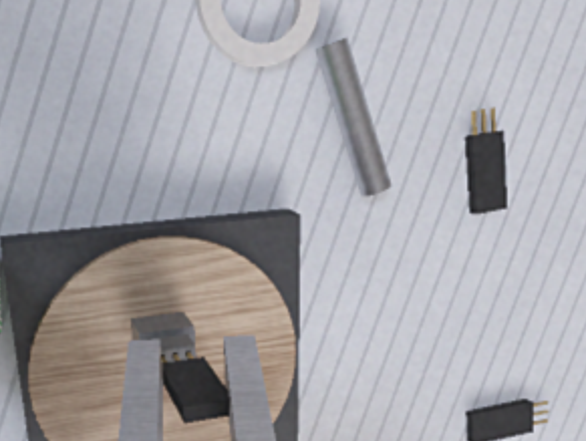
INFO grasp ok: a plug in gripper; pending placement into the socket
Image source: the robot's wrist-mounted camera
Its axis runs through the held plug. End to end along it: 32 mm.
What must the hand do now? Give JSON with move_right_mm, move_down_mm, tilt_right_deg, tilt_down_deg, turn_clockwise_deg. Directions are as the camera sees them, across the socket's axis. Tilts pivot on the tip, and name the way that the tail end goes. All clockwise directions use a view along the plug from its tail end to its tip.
{"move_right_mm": 0.0, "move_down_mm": -0.1, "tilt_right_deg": 0, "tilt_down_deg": 0, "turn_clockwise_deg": 0}
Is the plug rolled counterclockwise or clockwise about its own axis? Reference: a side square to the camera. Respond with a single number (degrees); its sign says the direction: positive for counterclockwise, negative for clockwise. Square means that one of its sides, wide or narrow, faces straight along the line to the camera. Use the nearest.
-25.9
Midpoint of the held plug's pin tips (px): (175, 356)
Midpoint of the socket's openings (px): (175, 355)
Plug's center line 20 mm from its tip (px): (194, 388)
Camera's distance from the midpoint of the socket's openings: 19.8 cm
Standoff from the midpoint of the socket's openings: 0.2 mm
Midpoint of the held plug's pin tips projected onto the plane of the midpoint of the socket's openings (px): (175, 356)
